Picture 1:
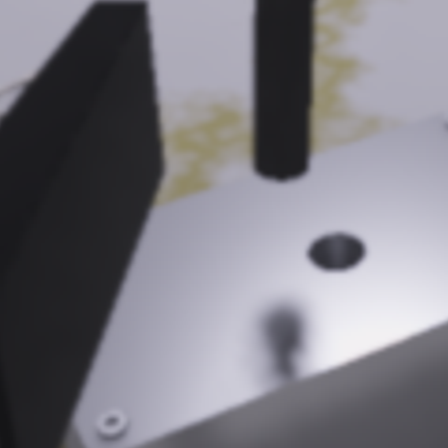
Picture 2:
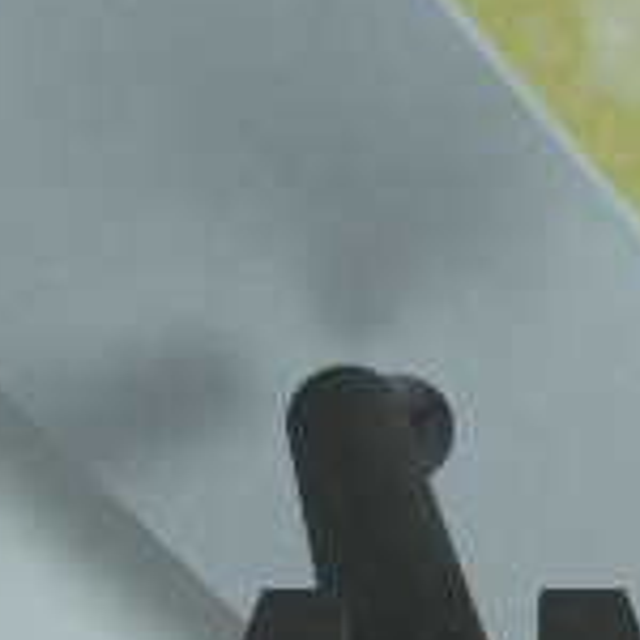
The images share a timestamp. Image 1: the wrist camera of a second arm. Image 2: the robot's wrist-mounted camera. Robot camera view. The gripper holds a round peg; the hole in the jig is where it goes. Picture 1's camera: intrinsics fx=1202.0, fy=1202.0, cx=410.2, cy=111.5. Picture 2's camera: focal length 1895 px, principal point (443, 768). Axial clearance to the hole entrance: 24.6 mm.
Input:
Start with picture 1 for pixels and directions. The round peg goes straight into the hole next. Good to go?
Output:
No. Swing the round peg's back end 5.4° to the left and 5.0° toward the viewer, pivoting on its leading end. Shift the round peg 9.6 mm to the right and 1.6 mm away from the viewer. Then slide it straight in.
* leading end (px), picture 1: (281, 166)
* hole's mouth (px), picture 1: (337, 252)
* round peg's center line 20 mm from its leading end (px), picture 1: (283, 73)
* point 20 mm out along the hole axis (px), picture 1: (332, 175)
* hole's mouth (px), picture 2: (397, 431)
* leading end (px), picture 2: (345, 422)
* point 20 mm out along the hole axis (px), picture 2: (398, 493)
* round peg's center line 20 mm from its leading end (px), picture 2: (368, 506)
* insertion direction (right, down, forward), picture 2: [-0.03, -0.46, 0.89]
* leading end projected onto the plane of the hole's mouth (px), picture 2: (349, 353)
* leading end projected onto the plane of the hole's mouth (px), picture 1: (290, 261)
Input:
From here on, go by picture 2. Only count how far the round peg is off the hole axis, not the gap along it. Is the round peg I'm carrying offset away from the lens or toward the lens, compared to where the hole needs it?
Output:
It's offset toward the lens.
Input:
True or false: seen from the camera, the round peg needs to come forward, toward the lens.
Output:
False
